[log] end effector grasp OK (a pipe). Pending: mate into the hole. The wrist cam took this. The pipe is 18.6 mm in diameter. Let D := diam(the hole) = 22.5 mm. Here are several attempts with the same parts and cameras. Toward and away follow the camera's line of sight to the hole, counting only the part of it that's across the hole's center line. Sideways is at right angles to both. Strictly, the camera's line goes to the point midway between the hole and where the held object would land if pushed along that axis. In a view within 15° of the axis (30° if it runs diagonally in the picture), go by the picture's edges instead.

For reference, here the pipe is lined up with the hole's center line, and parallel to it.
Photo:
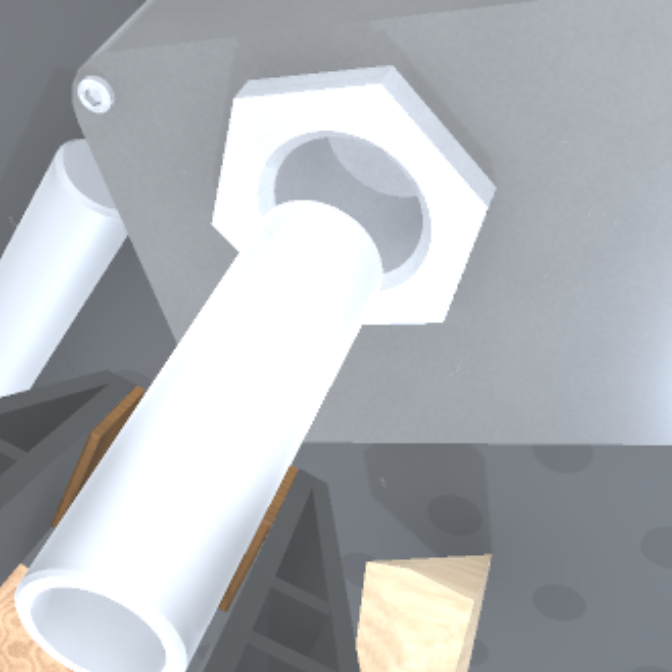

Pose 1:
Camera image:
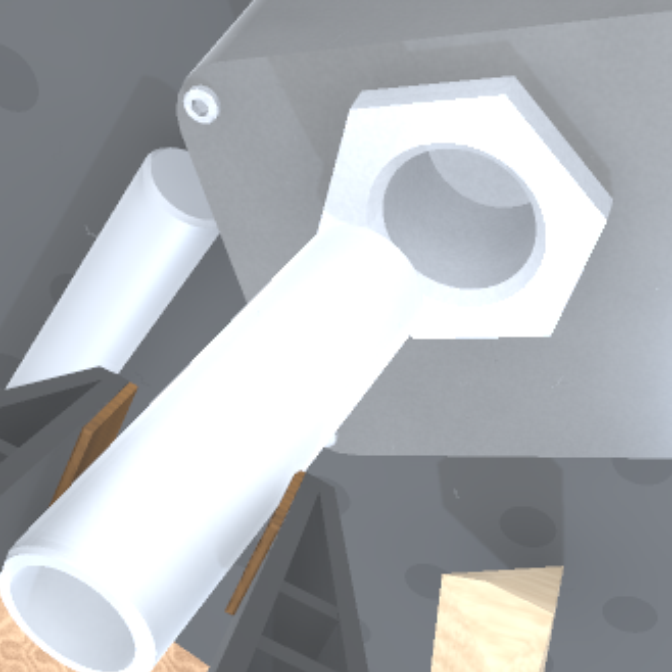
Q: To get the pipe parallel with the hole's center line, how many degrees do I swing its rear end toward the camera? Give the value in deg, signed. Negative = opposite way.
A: 0
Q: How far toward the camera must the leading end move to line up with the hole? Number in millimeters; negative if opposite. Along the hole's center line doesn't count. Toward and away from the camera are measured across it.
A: 7.1
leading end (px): (361, 287)
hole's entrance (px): (455, 229)
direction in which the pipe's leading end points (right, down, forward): [0.38, -0.64, 0.67]
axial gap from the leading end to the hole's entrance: 12.2 mm

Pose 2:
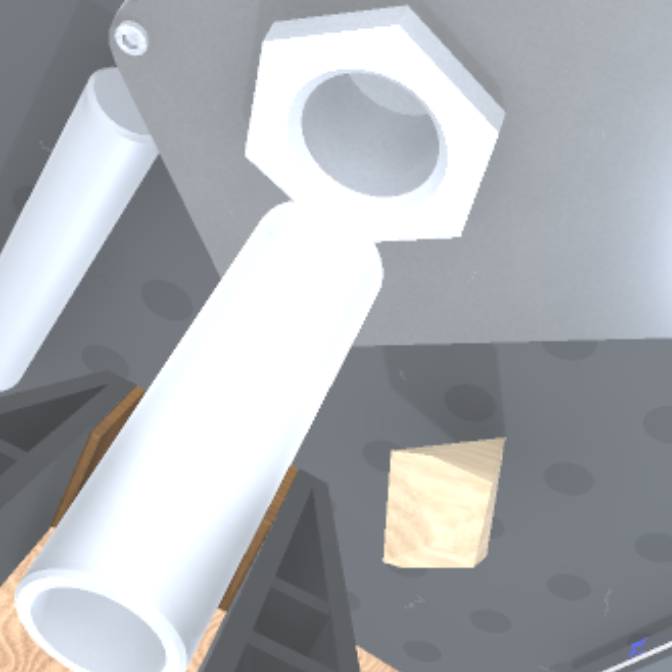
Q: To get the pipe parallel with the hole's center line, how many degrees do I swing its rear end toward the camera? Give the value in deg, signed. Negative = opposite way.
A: -5
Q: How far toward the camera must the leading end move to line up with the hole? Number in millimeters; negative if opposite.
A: -6.0
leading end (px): (318, 260)
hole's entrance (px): (366, 144)
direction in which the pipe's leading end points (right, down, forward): [0.26, -0.71, 0.65]
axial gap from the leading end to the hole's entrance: 33.7 mm

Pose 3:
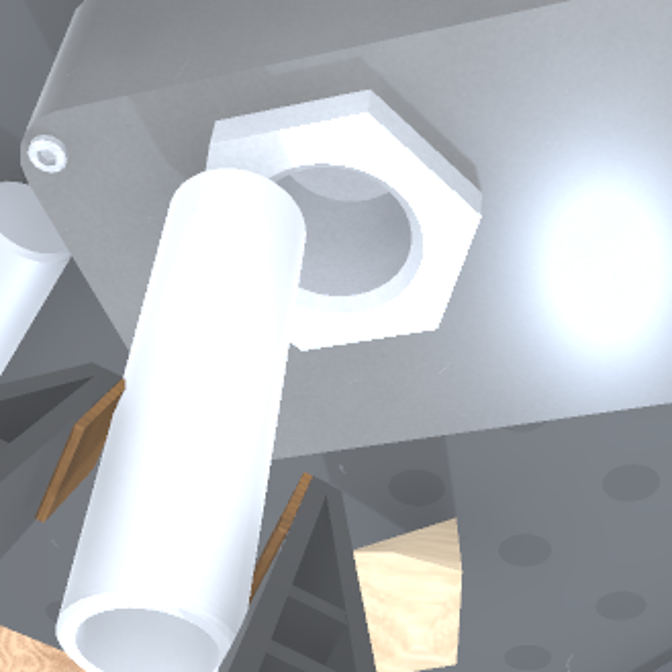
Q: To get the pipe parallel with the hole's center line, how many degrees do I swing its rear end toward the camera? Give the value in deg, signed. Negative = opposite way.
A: 0
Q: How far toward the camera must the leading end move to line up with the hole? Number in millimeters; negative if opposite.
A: -2.8
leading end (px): (237, 227)
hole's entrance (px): (331, 243)
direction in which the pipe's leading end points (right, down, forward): [0.03, -0.79, 0.61]
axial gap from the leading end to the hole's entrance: 4.2 mm

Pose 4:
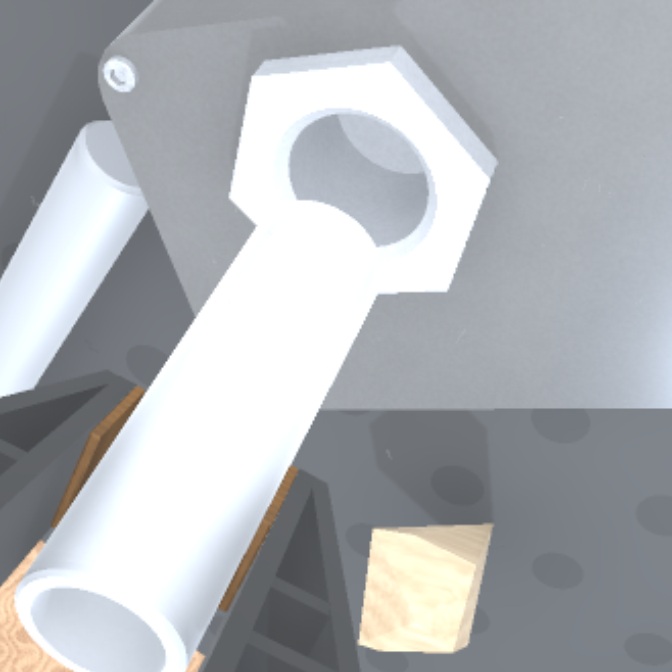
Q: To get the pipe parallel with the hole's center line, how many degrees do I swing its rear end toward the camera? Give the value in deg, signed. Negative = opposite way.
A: 0
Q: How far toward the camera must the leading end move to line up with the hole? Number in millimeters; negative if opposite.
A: -4.0
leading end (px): (318, 260)
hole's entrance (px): (354, 189)
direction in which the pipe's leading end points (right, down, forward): [0.26, -0.71, 0.65]
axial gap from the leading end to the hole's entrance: 23.7 mm

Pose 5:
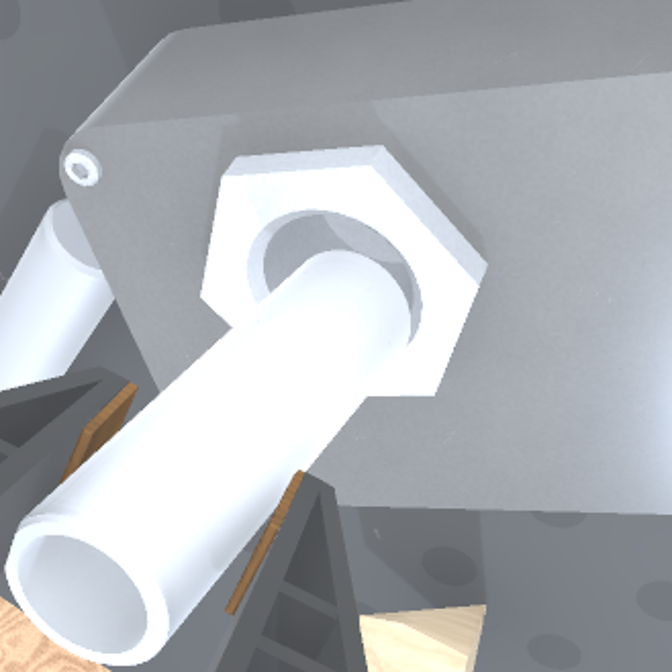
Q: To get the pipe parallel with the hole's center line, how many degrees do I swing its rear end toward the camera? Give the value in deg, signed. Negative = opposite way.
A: -8
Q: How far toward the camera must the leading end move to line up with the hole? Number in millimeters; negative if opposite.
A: 0.2
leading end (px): (349, 313)
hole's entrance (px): (333, 291)
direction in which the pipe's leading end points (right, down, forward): [0.33, -0.56, 0.76]
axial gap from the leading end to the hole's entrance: 2.0 mm

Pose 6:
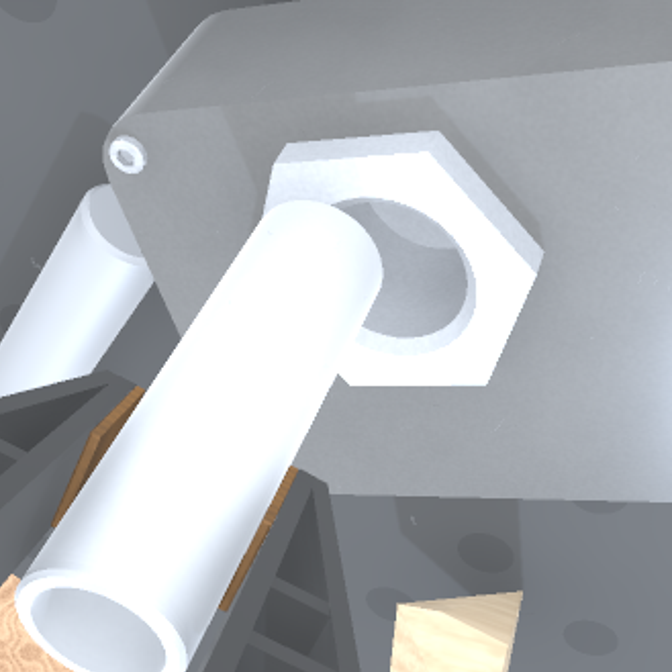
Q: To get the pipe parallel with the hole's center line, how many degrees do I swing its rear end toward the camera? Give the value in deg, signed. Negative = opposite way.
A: -1
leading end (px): (318, 260)
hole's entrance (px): (385, 280)
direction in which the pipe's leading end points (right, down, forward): [0.26, -0.71, 0.65]
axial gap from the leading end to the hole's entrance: 1.9 mm

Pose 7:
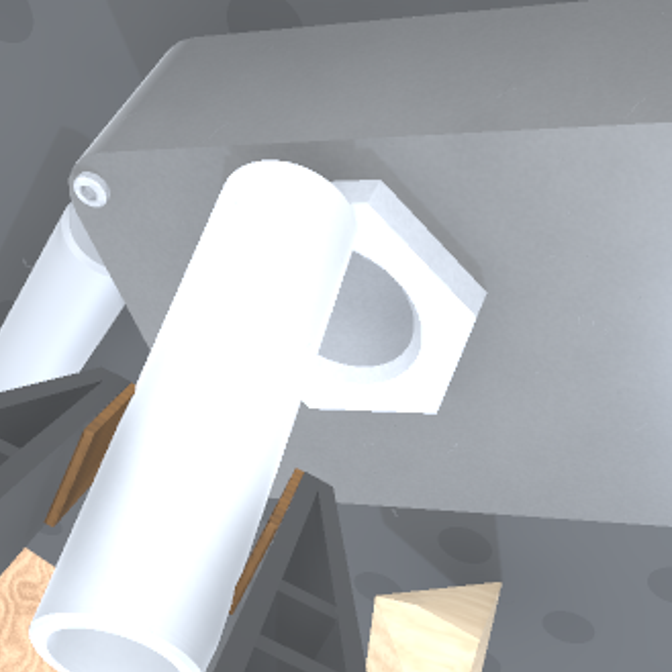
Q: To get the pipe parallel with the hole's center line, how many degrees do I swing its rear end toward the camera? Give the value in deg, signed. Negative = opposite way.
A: 1
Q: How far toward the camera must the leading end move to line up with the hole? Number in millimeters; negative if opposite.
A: -13.0
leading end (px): (289, 217)
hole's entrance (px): (336, 316)
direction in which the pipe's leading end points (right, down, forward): [0.20, -0.83, 0.53]
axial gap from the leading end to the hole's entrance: 1.3 mm
